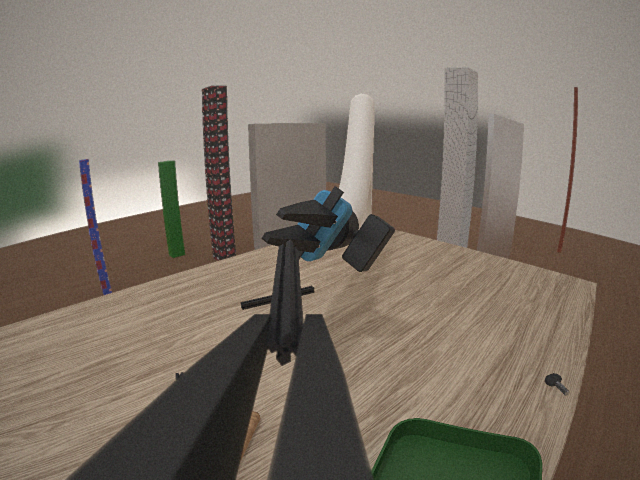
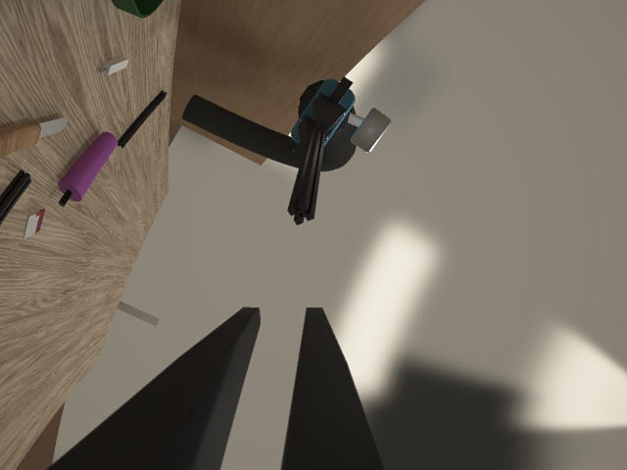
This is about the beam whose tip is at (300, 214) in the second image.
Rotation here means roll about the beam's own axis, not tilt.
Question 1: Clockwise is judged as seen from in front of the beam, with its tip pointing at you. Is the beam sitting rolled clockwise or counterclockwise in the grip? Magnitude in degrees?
30° clockwise
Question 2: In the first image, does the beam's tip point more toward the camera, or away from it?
away
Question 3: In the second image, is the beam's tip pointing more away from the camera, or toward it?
toward
